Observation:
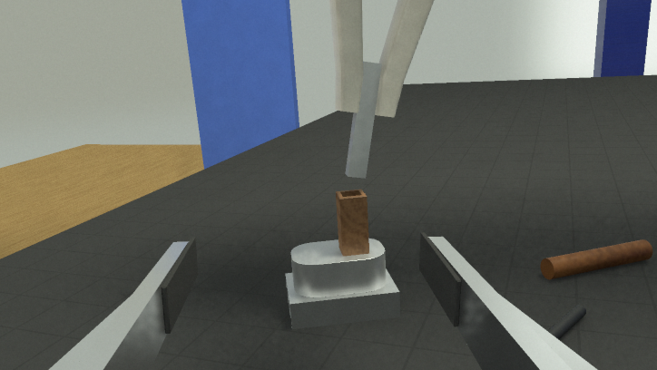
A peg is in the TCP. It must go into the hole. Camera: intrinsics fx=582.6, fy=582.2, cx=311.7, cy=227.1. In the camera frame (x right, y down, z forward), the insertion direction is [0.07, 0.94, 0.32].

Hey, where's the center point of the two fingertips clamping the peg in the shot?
(363, 113)
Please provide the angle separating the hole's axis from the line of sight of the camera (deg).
74 degrees
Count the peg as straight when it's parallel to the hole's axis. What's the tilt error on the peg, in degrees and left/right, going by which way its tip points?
11° left
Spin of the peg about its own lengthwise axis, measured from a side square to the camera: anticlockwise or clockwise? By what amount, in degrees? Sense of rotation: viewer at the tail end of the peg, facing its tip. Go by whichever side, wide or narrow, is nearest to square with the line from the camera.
anticlockwise, 11 degrees
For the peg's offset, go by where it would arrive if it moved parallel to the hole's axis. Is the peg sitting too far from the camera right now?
Yes
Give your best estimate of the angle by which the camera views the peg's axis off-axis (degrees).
83 degrees
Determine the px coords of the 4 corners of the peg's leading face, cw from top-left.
(345, 173), (362, 175), (365, 178), (348, 176)
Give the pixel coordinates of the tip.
(355, 176)
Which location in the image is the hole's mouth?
(350, 193)
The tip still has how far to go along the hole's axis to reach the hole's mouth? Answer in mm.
7.1 mm
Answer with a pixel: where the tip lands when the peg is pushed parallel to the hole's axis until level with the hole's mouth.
(356, 190)
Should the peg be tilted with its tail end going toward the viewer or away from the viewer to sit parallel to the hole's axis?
toward
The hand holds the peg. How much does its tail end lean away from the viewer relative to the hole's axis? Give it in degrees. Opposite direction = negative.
6
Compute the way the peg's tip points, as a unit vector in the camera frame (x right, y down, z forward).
[-0.12, 0.97, 0.22]
